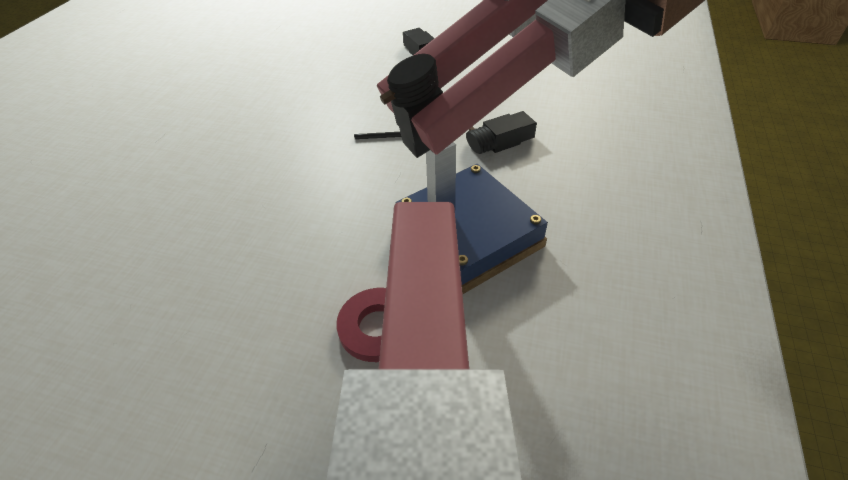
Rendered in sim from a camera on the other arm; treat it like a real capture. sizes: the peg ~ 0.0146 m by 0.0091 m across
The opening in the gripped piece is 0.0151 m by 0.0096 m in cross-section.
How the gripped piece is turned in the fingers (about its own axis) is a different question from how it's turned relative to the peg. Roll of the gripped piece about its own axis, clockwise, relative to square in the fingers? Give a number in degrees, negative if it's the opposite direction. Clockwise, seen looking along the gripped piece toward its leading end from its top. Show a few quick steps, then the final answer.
Across its leading end, its midline runs from [409, 150] to [439, 131]
Square in the fingers, that would run from [409, 150] to [439, 131]
So it's rolled about 0°
Final answer: 0

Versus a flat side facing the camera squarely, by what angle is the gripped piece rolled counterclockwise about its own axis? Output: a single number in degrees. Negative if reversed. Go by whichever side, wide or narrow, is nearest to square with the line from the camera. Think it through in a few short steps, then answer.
Across its leading end, its midline runs from [409, 150] to [439, 131]
Square to the camera, that would run from [406, 144] to [442, 137]
So it's rolled about 26° counterclockwise
Final answer: 26

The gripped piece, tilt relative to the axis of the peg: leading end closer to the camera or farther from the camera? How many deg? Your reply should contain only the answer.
Farther, 15°

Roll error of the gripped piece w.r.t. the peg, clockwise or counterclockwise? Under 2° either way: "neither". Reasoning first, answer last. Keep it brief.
Across its leading end, its midline runs from [409, 150] to [439, 131]
Matched to the peg, that would run from [409, 150] to [439, 131]
So it's rolled about 0°
Final answer: neither

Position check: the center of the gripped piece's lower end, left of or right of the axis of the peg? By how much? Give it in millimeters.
Left, 9.0 mm

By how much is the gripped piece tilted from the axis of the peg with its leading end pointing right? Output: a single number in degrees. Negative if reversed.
5

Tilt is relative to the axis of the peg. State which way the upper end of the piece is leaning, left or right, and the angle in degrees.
Left, 5 degrees

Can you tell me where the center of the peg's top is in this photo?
[440, 145]

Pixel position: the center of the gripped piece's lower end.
[424, 140]

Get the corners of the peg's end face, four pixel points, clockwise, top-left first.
[425, 145], [446, 136], [456, 144], [434, 154]

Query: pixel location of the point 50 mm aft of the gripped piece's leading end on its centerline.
[412, 73]

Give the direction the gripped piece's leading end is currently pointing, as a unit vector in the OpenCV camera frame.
[0.12, 0.45, 0.88]

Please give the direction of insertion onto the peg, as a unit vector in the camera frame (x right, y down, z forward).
[0.04, 0.67, 0.74]

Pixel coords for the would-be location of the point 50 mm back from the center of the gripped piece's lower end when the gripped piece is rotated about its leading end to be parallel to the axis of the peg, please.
[420, 54]

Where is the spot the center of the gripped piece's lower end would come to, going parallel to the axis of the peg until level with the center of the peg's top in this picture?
[424, 145]
